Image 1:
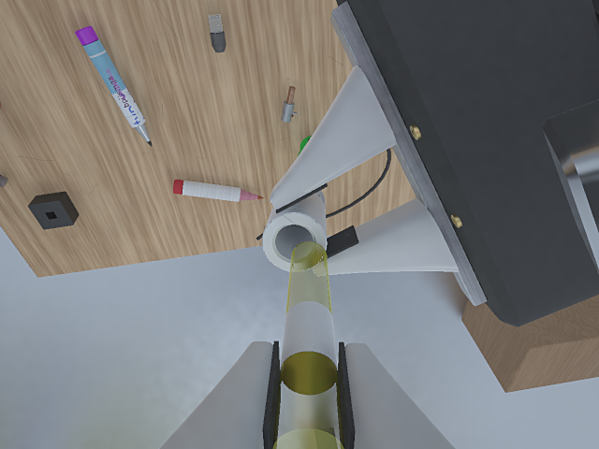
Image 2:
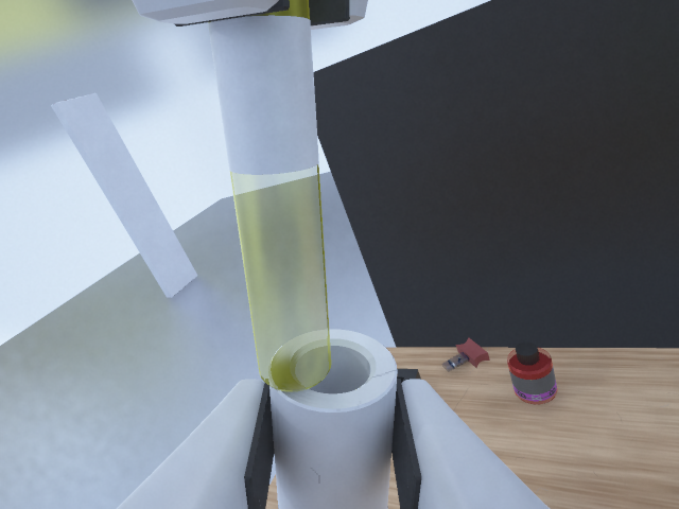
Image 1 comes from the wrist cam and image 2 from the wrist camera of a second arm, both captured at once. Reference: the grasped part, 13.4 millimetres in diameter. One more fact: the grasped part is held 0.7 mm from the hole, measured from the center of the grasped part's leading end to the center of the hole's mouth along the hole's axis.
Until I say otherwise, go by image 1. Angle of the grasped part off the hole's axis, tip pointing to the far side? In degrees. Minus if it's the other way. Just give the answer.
-2

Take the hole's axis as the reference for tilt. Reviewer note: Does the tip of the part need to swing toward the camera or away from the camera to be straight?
The tip needs to swing 2° away from the camera.

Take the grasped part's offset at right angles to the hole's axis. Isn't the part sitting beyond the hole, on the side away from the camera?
Yes

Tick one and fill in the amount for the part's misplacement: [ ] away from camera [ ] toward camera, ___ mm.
Away from camera, 4.1 mm

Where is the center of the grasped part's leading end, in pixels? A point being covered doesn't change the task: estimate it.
x=309, y=256

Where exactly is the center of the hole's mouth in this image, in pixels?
x=294, y=243

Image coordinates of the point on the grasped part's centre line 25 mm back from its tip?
x=308, y=294

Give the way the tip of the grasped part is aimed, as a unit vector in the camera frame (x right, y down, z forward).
[0.04, -0.38, 0.92]

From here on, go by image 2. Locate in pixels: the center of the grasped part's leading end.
x=295, y=369

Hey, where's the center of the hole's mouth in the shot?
x=332, y=363

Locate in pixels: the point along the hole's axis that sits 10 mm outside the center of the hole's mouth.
x=332, y=318

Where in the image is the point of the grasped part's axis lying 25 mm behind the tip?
x=282, y=244

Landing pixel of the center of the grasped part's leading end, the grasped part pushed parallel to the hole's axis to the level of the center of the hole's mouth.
x=295, y=372

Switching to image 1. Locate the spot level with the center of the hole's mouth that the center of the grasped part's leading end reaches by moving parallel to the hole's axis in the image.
x=309, y=255

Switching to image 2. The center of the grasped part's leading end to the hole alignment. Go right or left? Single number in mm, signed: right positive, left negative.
7.0

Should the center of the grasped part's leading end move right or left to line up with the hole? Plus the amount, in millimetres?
7.0 mm right
